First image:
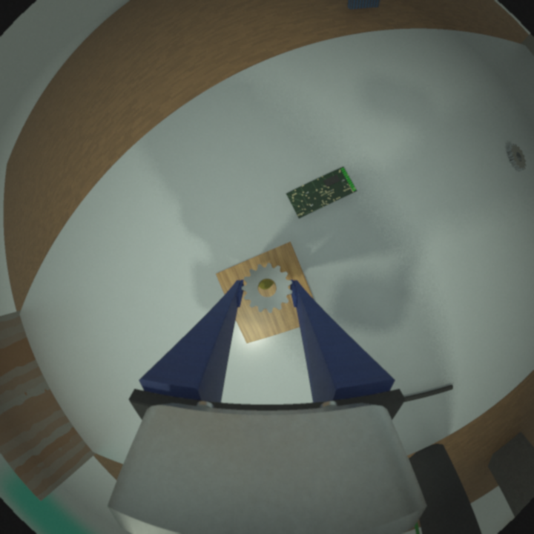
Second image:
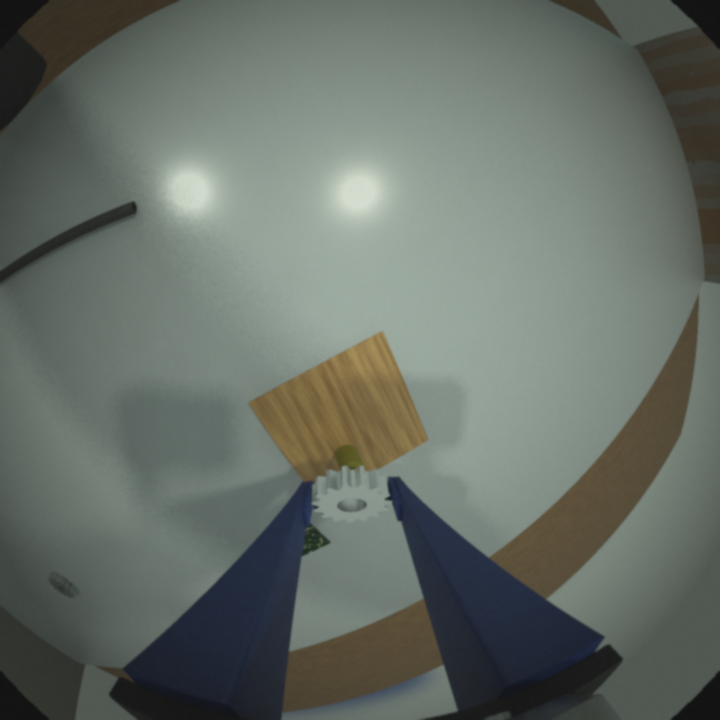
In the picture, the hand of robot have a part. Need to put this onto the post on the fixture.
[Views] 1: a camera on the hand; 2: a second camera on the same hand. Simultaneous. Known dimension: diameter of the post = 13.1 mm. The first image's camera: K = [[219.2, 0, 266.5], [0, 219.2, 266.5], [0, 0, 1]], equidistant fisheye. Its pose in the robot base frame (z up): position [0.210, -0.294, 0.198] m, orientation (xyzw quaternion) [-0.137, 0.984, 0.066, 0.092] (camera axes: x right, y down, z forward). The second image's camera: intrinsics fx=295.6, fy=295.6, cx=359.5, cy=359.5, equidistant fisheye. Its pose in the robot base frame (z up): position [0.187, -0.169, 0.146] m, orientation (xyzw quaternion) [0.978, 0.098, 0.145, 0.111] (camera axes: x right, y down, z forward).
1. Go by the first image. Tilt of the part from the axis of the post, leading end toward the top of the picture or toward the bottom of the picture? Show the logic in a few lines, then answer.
Leading end at (267, 289)
10 mm back along its center line: (267, 287)
If it were straight, that would be at (264, 291)
The difference has a component of 4.1 px toward the top of the picture
At about 1.36 px/mm, that's 4.1 / 1.36 = 3.0 mm
Its rear end leans asin(3.0 / 10) = 17° that way, so its leading end points toward the bottom of the picture
=> down
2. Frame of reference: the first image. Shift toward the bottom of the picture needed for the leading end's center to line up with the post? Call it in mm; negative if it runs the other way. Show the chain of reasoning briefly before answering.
Leading end at (267, 289), post at (264, 282)
Gap along the axis ≈ 14.0 mm
Pushed straight on, it lands at (270, 285)
Its miss has a component of 3.1 px toward the bottom of the picture
Scale that way ≈ 1.19 px/mm
Offset = 3.1 / 1.19 = 2.6 mm
=> -2.6
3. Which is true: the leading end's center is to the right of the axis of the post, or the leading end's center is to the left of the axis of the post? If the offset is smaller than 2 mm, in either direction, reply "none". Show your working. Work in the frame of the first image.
Leading end at (267, 289), post at (264, 282)
Gap along the axis ≈ 14.0 mm
Pushed straight on, it lands at (270, 285)
Its miss has a component of 6.4 px right
Scale that way ≈ 1.19 px/mm
Offset = 6.4 / 1.19 = 5.4 mm
=> right
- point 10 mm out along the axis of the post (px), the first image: (261, 284)
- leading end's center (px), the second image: (350, 488)
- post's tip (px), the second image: (354, 473)
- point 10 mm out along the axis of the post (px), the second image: (359, 485)
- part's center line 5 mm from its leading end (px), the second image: (351, 496)
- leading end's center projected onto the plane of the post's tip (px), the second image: (344, 471)
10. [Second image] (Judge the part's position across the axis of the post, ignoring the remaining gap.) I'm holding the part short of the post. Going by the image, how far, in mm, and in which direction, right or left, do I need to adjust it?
4.5 mm, right
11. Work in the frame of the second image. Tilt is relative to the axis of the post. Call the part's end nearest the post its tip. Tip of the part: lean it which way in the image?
Left
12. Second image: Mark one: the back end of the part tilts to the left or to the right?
left
